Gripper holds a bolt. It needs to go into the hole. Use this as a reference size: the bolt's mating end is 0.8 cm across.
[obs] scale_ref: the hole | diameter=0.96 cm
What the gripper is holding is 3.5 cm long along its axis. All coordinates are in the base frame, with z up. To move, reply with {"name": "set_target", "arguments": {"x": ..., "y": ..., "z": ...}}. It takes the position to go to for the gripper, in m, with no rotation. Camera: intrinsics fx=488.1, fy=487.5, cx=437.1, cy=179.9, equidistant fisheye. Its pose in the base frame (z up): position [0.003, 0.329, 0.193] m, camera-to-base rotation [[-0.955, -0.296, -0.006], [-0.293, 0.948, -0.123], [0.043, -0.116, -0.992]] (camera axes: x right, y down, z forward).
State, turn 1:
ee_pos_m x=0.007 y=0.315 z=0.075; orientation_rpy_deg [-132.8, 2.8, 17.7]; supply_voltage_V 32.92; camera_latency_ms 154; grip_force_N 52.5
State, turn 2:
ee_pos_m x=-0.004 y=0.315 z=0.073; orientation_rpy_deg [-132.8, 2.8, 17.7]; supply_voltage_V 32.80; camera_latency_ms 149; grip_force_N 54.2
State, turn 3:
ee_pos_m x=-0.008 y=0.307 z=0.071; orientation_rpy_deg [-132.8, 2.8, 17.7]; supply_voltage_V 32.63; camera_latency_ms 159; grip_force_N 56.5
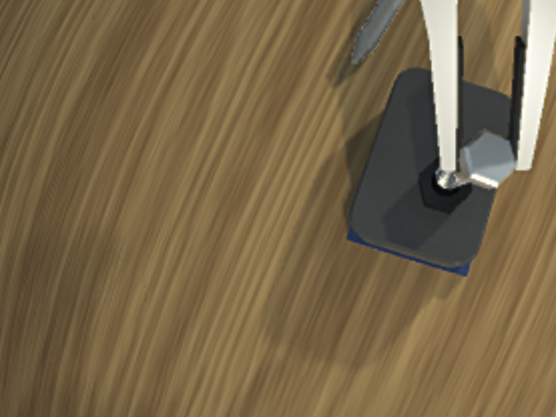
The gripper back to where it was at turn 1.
{"name": "set_target", "arguments": {"x": 0.007, "y": 0.315, "z": 0.075}}

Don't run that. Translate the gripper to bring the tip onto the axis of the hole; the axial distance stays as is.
{"name": "set_target", "arguments": {"x": -0.008, "y": 0.307, "z": 0.071}}

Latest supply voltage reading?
32.63 V
